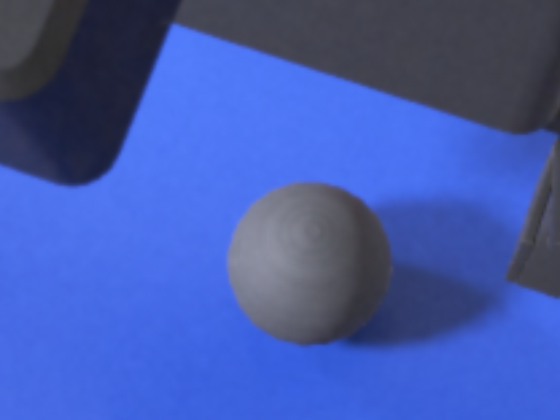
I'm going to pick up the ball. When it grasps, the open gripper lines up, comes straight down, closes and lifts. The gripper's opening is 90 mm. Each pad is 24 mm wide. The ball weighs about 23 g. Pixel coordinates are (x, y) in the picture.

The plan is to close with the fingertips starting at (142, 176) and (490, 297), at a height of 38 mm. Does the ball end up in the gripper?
No.
